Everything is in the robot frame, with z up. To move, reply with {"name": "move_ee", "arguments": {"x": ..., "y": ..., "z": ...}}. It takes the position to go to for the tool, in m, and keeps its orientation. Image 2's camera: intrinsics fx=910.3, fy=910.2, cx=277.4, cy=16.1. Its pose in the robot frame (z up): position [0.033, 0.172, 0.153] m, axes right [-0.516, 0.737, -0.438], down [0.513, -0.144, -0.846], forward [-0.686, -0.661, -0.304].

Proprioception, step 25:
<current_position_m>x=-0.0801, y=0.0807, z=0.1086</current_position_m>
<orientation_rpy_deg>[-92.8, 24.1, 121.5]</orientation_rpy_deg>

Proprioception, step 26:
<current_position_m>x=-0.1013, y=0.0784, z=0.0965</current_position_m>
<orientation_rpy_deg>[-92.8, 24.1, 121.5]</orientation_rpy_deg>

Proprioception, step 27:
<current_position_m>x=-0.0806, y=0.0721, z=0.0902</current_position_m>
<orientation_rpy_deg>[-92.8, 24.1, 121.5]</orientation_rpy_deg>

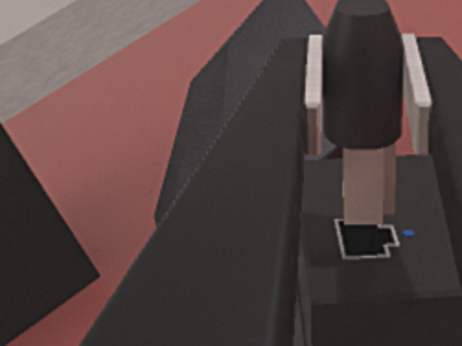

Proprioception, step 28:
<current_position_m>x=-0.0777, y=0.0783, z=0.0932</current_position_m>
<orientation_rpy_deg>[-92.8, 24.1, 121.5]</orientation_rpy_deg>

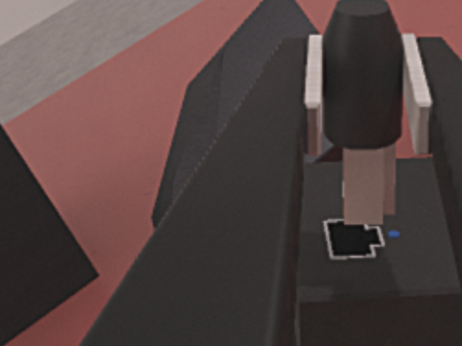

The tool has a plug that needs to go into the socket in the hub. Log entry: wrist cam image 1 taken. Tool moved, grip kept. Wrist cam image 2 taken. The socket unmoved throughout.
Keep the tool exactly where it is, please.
{"name": "move_ee", "arguments": {"x": -0.0777, "y": 0.0783, "z": 0.0932}}
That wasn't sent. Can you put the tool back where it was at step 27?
{"name": "move_ee", "arguments": {"x": -0.0806, "y": 0.0721, "z": 0.0902}}
